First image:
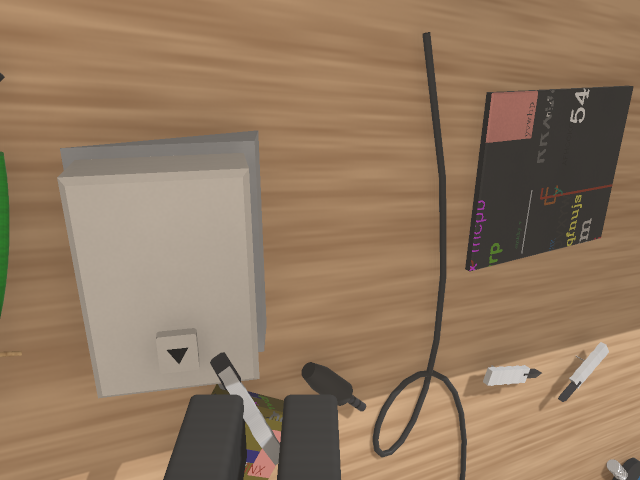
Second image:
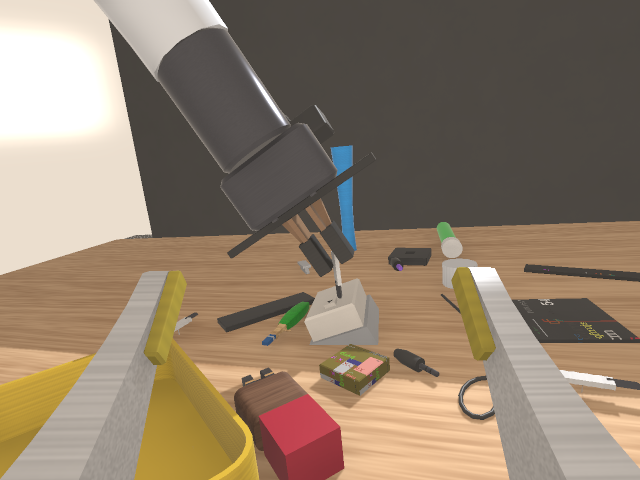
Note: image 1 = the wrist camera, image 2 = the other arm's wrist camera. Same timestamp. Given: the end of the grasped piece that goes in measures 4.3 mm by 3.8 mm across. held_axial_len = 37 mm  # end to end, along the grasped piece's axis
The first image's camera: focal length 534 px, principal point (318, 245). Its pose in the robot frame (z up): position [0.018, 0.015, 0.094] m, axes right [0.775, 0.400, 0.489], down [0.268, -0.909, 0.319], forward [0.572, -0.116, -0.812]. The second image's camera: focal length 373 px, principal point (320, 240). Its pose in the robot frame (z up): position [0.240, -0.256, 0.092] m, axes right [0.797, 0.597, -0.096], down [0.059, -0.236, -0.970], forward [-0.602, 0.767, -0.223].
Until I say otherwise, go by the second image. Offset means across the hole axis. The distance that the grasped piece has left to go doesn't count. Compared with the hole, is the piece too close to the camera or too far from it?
Too close
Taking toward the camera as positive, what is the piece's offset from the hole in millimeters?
4.6 mm
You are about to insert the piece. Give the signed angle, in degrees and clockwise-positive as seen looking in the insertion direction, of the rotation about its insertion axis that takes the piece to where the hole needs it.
+26°
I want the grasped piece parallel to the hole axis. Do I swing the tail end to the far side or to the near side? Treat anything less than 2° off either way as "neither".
Far side
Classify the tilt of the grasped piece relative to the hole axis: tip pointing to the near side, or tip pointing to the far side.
Far side
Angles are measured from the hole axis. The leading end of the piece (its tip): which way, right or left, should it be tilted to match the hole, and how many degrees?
Right, 15°
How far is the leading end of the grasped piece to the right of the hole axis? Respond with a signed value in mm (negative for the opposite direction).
8.6
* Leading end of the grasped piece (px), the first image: (217, 357)
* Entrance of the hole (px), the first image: (177, 354)
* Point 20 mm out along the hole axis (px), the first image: (174, 405)
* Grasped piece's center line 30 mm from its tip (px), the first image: (260, 428)
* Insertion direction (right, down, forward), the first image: [-0.20, -0.36, 0.91]
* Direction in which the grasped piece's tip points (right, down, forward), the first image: [-0.45, -0.30, 0.84]
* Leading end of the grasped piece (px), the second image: (340, 298)
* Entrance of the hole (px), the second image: (329, 301)
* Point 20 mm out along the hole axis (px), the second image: (319, 278)
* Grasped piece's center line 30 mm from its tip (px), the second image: (335, 260)
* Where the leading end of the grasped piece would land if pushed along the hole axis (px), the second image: (340, 298)
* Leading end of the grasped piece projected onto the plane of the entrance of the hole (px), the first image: (217, 356)
